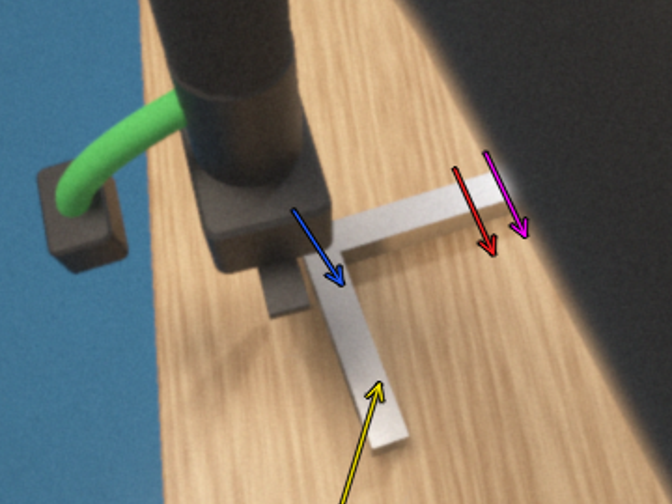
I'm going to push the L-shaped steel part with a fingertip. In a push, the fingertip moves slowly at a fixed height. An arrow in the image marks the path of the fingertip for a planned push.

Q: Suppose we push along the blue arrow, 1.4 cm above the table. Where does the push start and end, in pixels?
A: From [293, 210] to [341, 283]

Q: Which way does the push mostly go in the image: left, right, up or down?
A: down

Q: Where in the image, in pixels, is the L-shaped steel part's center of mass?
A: [401, 268]

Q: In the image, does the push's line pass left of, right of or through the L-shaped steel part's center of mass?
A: Left of it

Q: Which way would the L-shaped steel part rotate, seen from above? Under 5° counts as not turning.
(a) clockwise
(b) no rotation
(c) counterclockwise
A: c
